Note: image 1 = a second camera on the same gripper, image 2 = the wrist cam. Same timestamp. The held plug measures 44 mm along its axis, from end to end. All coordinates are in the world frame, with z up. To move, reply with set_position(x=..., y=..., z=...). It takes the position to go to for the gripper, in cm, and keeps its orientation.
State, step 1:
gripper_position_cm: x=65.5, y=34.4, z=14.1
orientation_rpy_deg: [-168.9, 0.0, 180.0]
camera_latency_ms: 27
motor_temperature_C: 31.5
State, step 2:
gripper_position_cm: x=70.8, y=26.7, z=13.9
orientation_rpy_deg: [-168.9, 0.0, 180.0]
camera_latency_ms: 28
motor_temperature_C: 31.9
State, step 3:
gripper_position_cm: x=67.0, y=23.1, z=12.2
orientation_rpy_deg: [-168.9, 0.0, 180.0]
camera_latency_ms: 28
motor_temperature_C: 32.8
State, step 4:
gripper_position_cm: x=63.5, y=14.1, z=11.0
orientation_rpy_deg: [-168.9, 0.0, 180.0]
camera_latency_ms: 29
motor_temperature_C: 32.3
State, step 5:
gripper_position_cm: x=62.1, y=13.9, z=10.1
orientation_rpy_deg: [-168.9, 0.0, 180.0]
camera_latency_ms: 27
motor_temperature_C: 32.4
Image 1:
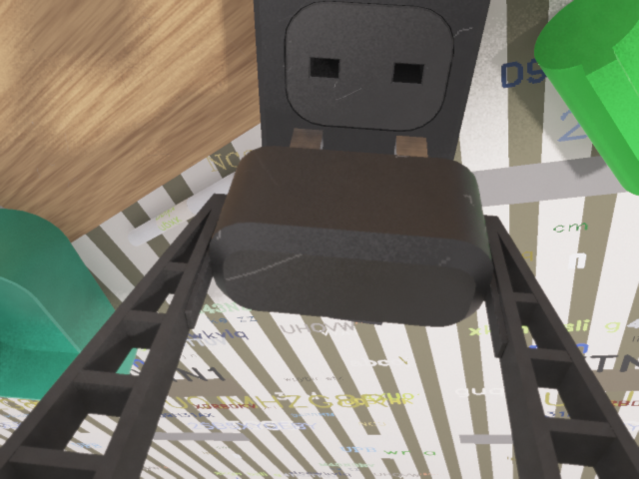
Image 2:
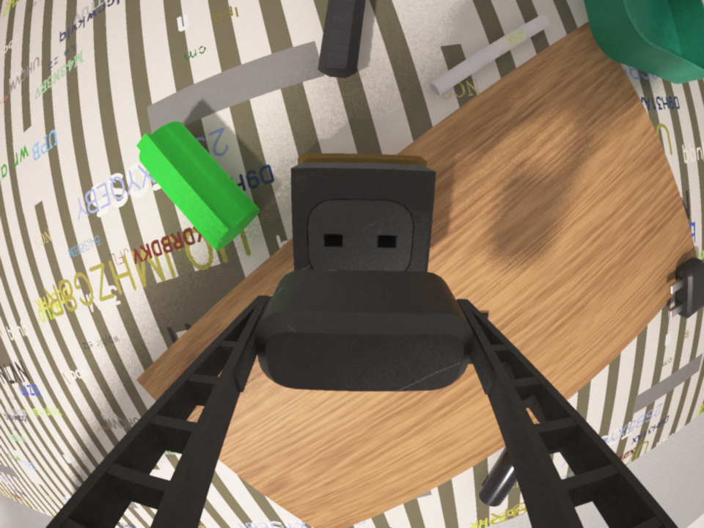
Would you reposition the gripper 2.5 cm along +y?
set_position(x=62.1, y=16.4, z=10.1)

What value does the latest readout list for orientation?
[-168.9, 0.0, 180.0]
